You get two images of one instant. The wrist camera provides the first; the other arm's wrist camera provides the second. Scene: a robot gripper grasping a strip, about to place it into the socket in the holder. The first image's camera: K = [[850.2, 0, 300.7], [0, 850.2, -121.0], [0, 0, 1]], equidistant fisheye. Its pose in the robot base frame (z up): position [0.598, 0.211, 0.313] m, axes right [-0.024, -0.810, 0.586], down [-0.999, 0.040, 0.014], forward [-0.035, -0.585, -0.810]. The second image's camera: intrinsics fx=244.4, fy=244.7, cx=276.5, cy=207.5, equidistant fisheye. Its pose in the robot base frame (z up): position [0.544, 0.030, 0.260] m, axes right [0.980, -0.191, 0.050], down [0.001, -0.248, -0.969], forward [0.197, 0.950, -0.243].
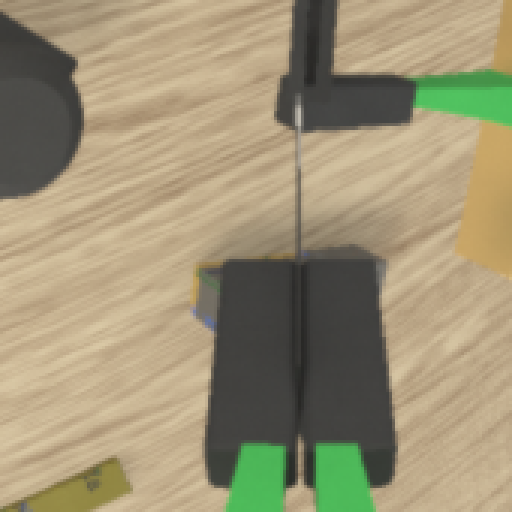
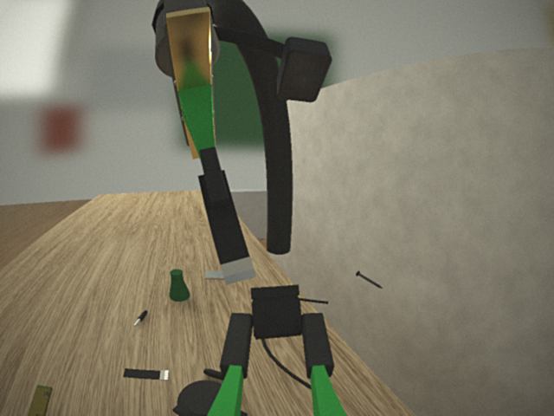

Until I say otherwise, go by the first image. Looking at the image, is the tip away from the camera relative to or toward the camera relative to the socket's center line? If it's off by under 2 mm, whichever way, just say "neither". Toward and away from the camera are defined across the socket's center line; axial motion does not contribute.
away
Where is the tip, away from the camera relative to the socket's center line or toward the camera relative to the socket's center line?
away
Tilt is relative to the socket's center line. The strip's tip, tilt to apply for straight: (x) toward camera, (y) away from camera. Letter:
y
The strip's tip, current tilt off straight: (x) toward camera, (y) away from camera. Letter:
x
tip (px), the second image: (241, 280)
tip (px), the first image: (298, 131)
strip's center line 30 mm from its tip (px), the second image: (224, 222)
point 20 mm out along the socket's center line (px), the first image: (309, 71)
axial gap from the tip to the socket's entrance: 4.0 mm
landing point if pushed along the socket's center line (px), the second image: (241, 289)
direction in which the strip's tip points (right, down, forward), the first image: [0.00, -0.29, 0.96]
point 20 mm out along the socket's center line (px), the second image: (271, 246)
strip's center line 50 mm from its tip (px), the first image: (299, 347)
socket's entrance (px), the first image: (312, 41)
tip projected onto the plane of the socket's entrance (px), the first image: (299, 124)
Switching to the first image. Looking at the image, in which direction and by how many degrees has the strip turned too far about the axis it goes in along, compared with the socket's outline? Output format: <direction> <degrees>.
counterclockwise 4
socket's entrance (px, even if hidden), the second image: (274, 287)
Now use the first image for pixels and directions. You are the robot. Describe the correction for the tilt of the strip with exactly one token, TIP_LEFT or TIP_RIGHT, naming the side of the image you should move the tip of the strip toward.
TIP_RIGHT
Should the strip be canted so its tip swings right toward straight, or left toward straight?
Right
